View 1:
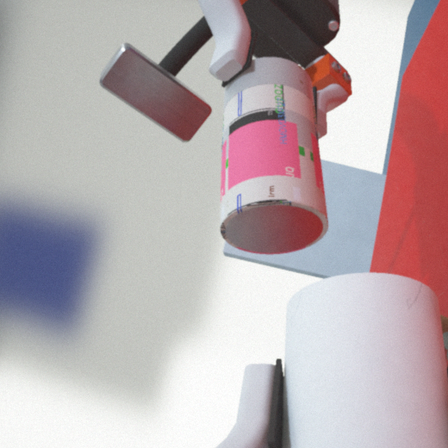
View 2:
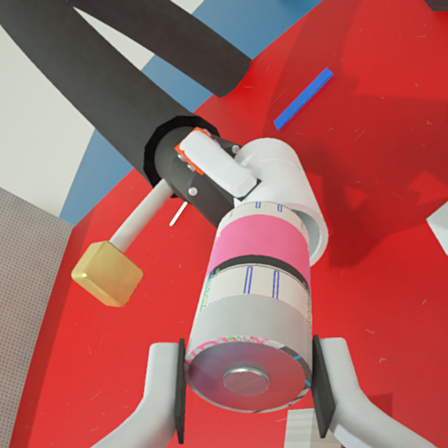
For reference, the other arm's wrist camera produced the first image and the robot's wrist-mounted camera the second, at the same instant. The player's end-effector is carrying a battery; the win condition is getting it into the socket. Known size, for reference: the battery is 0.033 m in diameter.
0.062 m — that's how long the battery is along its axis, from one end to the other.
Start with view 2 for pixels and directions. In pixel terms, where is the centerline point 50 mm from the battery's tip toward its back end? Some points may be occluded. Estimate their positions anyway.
(250, 347)

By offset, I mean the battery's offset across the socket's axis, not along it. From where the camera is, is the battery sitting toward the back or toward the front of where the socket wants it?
front

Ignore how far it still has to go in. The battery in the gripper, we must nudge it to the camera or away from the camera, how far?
Away from the camera, 24 mm.

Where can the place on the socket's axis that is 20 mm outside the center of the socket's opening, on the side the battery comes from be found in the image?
(290, 270)

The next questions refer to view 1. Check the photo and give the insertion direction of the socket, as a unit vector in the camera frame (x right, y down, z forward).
[0.01, 0.81, -0.58]

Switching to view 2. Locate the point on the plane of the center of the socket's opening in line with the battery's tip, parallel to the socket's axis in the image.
(255, 200)

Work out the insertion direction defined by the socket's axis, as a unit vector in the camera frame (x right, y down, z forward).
[0.00, -0.54, 0.84]

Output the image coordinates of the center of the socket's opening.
(283, 241)

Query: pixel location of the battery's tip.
(262, 240)

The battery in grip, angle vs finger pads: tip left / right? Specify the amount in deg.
right, 9°

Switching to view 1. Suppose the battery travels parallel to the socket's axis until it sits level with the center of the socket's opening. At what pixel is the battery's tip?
(268, 316)

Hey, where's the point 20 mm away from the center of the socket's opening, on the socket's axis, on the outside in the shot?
(359, 248)

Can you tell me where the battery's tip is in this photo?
(274, 231)

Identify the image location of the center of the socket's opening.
(362, 311)

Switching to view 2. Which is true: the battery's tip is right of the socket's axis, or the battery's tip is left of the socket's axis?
left

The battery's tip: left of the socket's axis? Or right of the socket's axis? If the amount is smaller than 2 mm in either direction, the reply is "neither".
left

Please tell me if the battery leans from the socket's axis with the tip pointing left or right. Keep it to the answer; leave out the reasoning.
right

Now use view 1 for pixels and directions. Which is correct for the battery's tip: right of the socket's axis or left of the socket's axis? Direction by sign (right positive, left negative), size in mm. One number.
-25

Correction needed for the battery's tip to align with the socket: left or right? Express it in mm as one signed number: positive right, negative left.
25

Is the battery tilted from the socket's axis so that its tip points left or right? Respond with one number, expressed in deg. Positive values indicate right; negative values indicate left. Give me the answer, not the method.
6

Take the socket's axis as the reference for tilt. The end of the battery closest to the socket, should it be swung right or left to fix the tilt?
It should be swung left.
